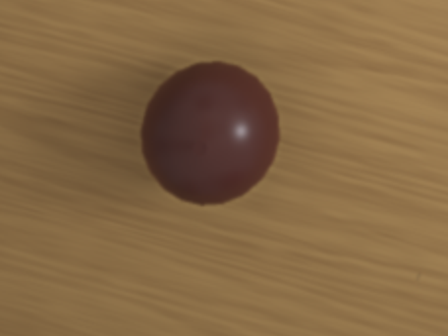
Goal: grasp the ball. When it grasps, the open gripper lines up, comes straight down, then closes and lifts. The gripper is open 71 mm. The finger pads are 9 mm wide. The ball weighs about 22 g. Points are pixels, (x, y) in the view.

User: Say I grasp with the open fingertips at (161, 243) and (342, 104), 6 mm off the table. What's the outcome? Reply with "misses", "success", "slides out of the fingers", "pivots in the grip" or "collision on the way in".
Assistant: slides out of the fingers
